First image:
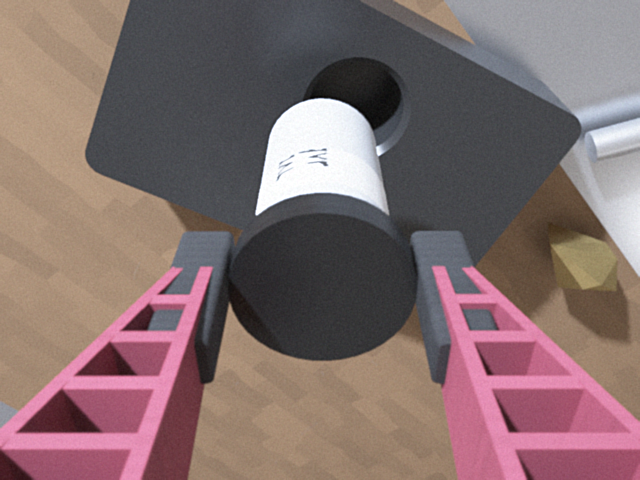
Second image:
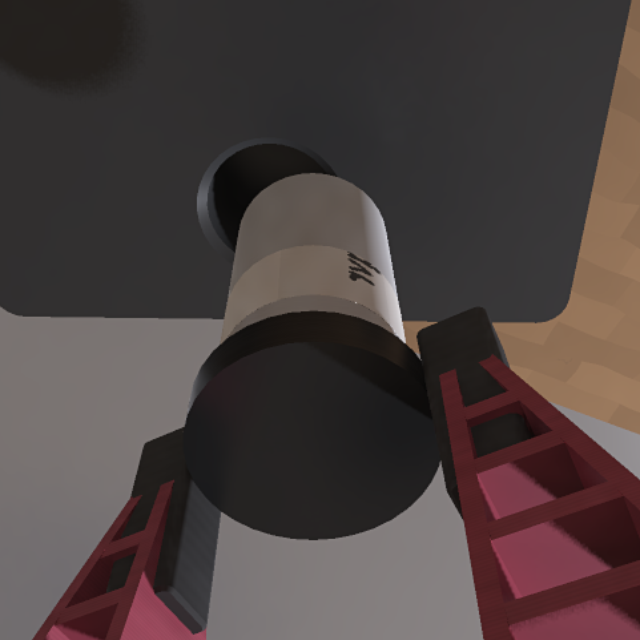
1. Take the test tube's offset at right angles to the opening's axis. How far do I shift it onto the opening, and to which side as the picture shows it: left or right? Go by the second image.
9 mm to the left
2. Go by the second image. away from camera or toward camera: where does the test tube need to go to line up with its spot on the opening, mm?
away from camera, 6 mm
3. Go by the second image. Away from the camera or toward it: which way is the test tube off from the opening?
toward
